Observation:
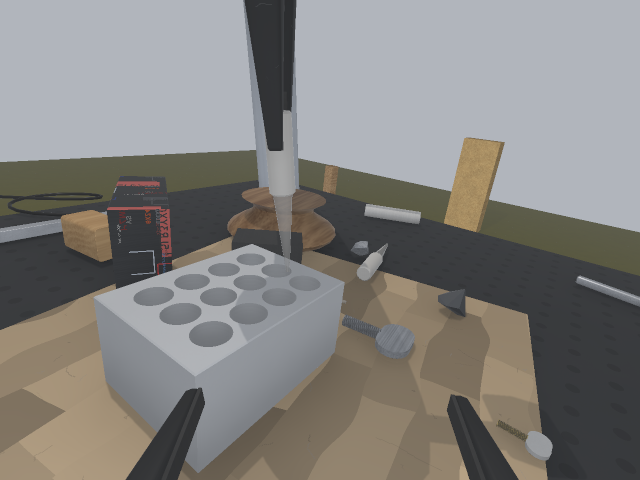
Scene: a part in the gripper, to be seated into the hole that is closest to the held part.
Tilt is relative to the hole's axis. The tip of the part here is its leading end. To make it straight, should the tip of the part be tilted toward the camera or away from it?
The tip should be tilted 2.5° toward the camera.
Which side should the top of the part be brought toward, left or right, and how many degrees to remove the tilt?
Right, 7.3°
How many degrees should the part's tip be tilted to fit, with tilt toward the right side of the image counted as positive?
-7.3°
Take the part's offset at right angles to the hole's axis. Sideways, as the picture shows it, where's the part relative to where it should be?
Too far right
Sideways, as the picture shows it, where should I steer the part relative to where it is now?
Further left
